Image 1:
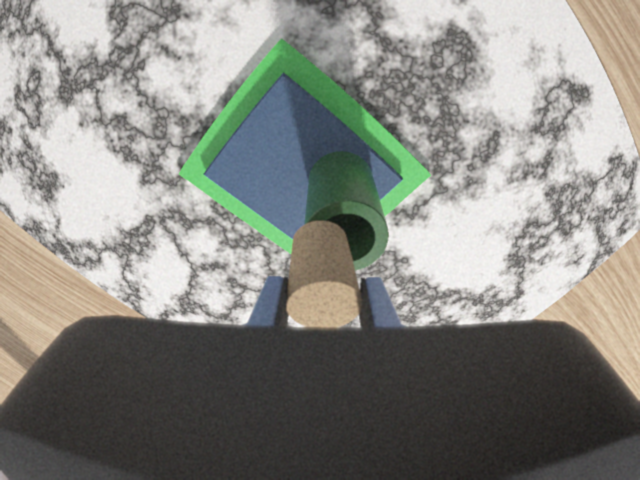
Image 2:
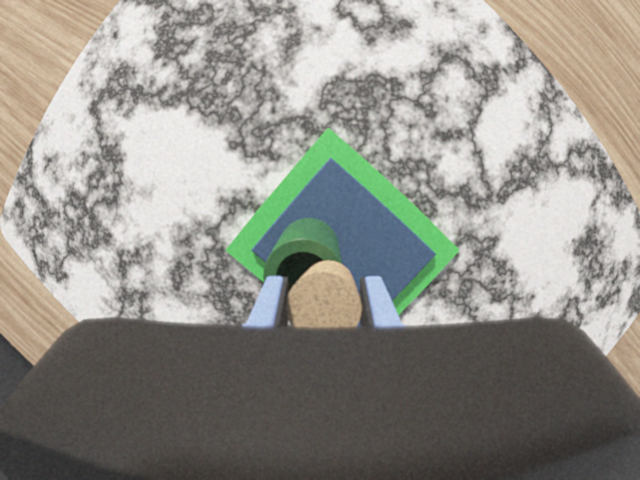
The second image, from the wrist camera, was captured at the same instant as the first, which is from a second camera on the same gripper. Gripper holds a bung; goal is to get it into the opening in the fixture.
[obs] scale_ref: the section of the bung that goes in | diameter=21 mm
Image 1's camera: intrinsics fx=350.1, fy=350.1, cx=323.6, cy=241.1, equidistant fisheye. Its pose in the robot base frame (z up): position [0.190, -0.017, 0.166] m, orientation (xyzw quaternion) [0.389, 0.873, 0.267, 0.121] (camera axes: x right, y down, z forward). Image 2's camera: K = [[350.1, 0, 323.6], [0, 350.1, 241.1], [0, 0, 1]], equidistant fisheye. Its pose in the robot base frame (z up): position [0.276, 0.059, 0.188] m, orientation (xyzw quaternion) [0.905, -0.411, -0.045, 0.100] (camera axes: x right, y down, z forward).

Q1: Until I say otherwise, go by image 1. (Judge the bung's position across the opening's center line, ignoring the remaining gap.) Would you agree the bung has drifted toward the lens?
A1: Yes
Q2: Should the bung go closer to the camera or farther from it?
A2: Farther
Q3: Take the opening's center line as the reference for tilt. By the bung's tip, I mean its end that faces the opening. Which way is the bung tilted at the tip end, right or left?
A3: Left
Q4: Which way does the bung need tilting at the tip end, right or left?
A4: Right
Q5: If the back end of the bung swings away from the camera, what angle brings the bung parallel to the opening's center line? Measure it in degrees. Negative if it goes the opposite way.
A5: -7
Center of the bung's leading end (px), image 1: [319, 242]
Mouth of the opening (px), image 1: [346, 239]
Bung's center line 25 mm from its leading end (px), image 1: [323, 296]
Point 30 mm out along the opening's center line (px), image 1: [351, 294]
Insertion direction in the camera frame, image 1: [0.00, -0.56, 0.83]
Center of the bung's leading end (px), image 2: [328, 285]
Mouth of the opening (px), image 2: [303, 278]
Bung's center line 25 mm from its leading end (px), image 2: [324, 304]
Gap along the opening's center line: 4 mm
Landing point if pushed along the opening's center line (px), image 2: [328, 281]
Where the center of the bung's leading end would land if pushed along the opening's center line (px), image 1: [319, 235]
